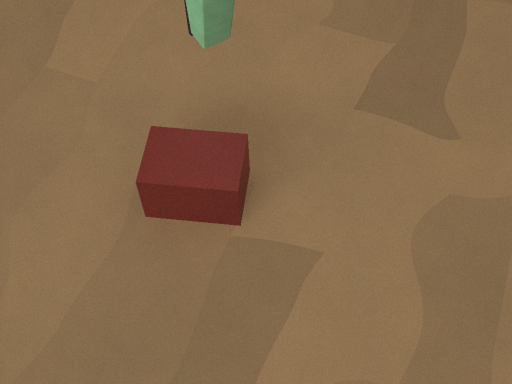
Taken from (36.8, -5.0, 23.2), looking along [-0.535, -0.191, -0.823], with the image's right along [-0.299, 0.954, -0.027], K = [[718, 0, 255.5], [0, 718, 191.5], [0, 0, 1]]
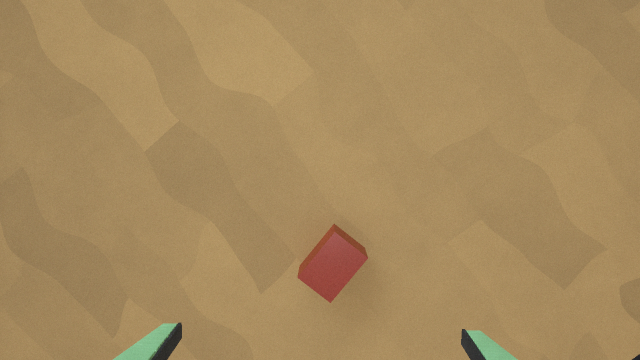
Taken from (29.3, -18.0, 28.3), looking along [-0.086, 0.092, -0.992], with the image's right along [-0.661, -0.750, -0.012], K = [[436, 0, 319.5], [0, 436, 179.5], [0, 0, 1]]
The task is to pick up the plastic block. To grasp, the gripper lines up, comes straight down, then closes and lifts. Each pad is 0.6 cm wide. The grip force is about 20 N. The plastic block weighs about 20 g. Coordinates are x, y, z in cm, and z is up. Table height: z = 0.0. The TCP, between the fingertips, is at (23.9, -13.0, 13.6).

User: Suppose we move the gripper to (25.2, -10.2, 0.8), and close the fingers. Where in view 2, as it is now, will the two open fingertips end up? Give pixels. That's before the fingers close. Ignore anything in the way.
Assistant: (200, 250) and (353, 253)

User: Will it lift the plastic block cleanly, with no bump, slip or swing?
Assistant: No

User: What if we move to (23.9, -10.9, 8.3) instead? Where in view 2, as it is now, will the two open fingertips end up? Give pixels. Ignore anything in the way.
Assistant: (185, 306) and (392, 310)

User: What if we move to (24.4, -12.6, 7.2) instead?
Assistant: (210, 268) and (408, 272)

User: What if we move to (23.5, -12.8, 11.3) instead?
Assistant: (203, 315) and (445, 320)

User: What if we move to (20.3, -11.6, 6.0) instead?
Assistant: (254, 329) and (438, 333)

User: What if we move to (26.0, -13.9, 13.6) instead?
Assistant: (156, 271) and (440, 277)

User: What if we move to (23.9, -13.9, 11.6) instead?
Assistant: (213, 293) and (461, 299)
